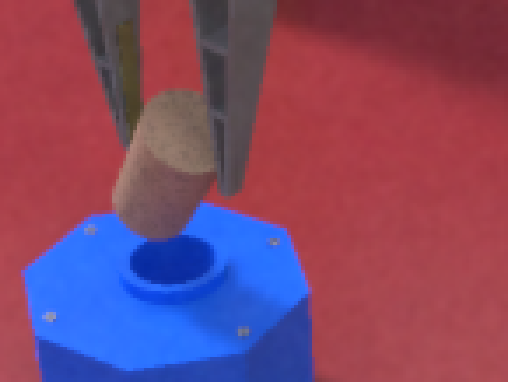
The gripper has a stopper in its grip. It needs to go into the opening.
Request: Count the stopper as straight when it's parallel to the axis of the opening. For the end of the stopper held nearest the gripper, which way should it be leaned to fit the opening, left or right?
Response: left
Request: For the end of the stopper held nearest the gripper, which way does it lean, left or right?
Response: right
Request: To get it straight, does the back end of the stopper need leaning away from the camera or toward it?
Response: Away from the camera
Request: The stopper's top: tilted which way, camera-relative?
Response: Toward the camera.
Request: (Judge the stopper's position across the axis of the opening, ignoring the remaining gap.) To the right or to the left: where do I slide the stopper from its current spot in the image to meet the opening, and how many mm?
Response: To the right, 5 mm
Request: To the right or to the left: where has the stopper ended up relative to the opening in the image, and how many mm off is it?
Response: To the left, 5 mm
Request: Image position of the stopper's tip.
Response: (152, 204)
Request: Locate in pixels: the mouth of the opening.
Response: (172, 259)
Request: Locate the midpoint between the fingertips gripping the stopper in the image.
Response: (181, 168)
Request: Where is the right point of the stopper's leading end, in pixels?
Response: (191, 207)
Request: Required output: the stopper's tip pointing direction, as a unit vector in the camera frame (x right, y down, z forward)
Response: [-0.29, 0.37, 0.88]
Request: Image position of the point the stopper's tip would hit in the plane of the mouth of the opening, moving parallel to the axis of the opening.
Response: (158, 261)
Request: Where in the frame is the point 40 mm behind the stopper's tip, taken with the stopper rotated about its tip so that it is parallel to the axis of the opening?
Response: (139, 89)
